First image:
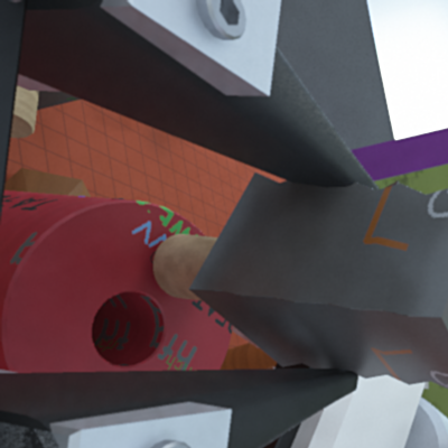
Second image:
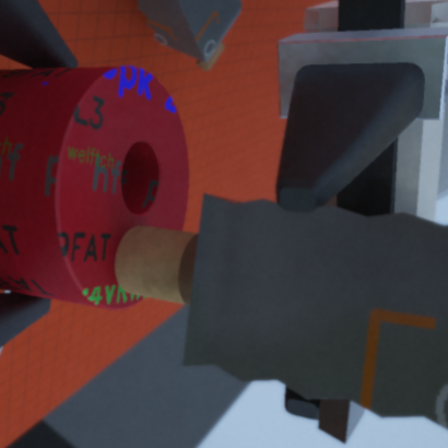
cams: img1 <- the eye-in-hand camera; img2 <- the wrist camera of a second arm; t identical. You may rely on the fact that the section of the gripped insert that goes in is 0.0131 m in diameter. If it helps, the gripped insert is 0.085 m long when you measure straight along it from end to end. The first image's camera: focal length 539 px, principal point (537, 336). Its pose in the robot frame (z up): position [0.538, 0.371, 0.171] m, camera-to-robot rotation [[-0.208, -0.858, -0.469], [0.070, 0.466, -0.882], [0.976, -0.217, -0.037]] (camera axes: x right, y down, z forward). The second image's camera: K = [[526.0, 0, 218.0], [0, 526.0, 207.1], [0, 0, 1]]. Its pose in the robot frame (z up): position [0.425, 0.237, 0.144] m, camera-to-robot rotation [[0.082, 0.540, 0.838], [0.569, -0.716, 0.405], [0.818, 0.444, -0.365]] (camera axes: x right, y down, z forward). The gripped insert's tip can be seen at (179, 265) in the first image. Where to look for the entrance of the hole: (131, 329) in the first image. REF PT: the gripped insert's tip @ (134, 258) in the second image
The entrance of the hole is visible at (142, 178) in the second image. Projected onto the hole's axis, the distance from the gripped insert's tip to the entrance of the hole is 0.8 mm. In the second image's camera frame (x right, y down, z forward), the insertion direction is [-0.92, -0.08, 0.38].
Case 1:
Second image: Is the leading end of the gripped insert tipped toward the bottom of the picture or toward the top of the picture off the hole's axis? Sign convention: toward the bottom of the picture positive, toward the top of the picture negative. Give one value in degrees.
-1

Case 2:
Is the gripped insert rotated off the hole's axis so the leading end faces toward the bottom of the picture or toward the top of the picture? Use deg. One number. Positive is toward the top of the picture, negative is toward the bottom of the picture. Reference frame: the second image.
1

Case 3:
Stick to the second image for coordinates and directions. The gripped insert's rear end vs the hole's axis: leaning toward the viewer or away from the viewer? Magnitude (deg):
Toward, 3 degrees

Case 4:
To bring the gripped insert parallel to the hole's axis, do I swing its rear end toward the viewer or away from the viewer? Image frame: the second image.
Away

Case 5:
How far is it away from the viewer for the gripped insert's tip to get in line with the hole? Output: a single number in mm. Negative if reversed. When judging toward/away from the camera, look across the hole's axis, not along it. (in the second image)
1.0
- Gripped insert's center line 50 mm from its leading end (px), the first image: (407, 291)
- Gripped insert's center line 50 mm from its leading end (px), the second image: (408, 304)
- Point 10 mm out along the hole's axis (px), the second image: (188, 181)
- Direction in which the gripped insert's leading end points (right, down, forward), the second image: [-0.90, -0.10, 0.42]
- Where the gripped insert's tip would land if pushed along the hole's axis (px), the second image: (130, 258)
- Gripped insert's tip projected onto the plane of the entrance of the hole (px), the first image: (176, 265)

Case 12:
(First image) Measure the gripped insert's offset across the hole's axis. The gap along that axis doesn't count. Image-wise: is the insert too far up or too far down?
Too far up
